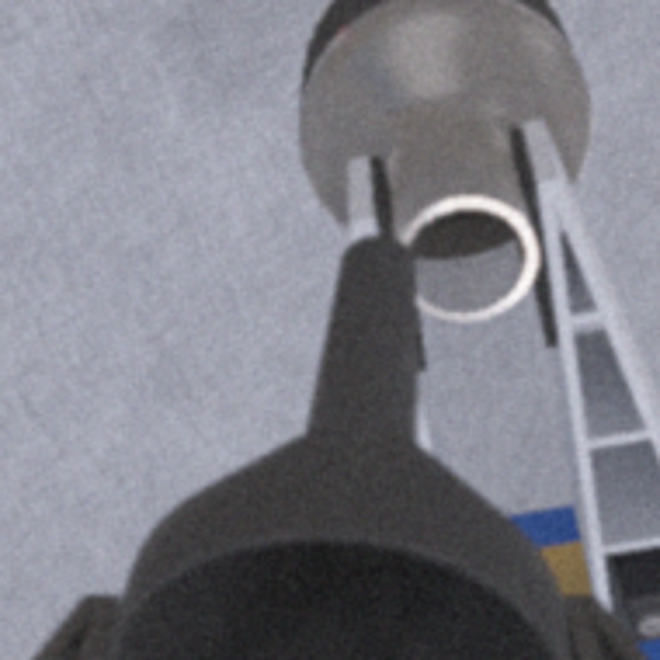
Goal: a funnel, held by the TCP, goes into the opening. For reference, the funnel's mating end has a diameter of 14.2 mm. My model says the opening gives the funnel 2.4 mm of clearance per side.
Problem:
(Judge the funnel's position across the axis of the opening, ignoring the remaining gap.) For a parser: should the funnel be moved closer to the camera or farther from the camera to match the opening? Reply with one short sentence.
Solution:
It should be moved farther from the camera.

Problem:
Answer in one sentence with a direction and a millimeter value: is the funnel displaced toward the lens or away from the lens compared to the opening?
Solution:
It is displaced 5 mm toward the lens.

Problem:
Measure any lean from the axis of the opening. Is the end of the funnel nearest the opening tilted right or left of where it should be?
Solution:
right

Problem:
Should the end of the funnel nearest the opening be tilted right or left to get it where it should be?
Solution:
left

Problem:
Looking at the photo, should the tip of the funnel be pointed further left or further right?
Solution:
It should be pointed further left.

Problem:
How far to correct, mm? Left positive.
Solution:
-13 mm
